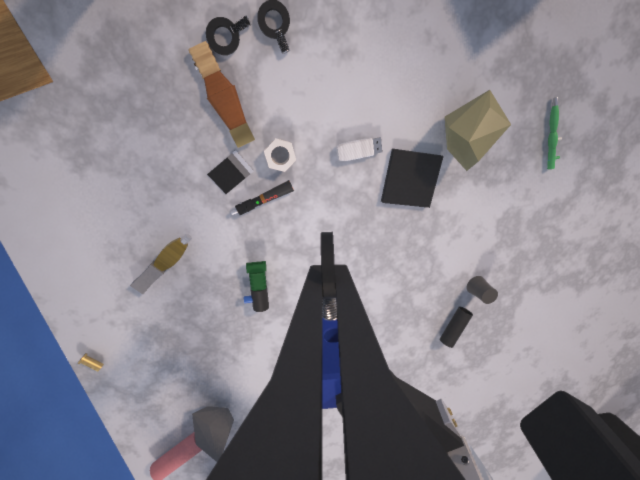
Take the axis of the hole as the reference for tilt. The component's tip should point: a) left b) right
b
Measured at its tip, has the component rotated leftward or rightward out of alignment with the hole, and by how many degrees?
Leftward, 4°
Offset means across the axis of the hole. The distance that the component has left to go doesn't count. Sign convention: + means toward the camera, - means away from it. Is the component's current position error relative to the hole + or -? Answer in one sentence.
The error is -.
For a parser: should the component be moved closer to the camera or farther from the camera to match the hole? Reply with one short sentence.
It should be moved closer to the camera.
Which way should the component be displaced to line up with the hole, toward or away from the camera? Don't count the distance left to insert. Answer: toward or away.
toward
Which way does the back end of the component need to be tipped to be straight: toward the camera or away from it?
The back end needs to be tipped away from the camera.
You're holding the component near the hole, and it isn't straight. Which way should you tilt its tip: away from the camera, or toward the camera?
toward
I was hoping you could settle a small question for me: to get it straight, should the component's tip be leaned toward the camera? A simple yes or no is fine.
Yes
